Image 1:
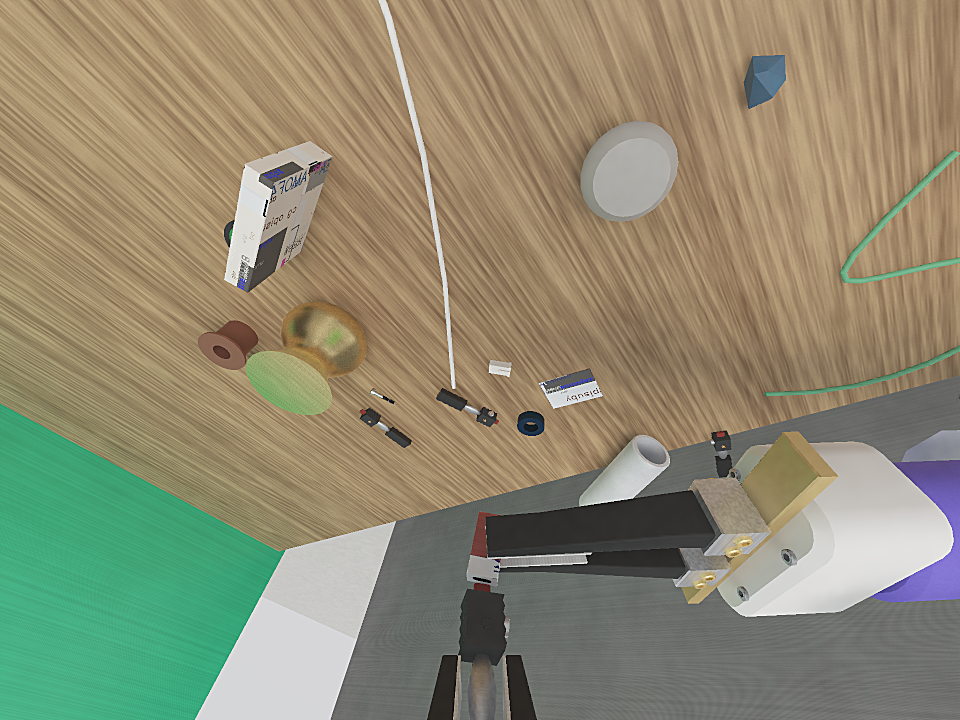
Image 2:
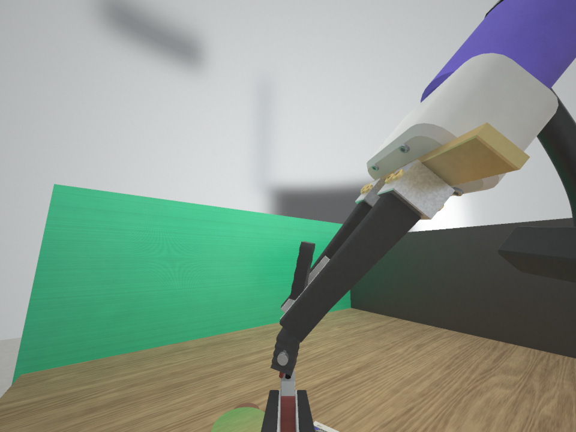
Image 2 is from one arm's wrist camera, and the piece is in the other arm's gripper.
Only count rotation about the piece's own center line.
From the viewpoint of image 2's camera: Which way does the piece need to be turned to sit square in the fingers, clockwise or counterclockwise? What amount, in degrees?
counterclockwise, 14°

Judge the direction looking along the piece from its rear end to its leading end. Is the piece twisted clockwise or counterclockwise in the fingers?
clockwise

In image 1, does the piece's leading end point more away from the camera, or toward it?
away

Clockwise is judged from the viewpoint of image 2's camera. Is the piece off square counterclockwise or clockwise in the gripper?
clockwise
